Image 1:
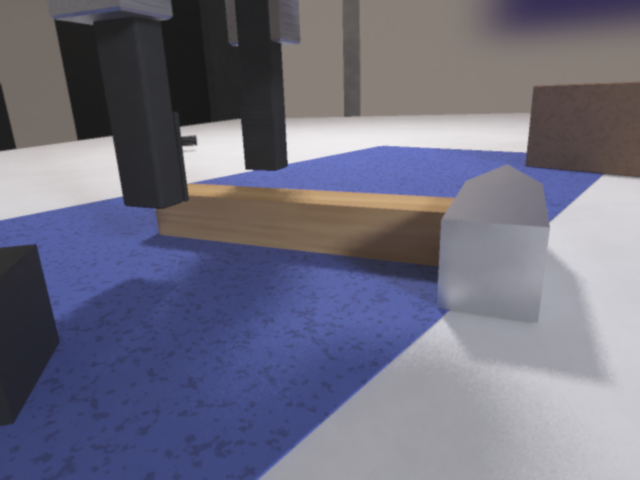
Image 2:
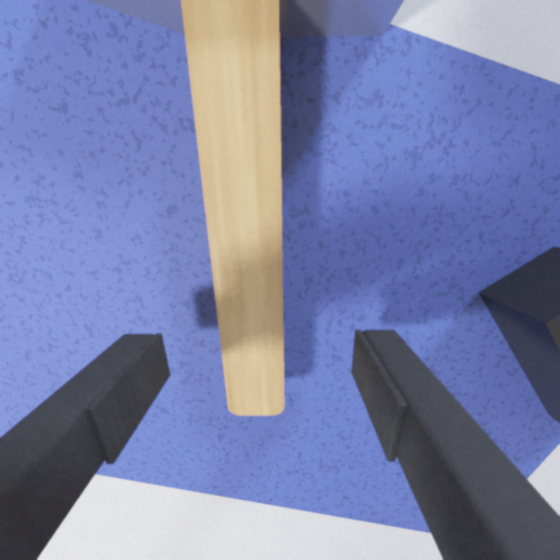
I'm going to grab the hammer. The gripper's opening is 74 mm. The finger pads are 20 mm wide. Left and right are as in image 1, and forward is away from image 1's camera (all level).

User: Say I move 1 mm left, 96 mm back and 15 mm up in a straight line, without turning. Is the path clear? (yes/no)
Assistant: yes
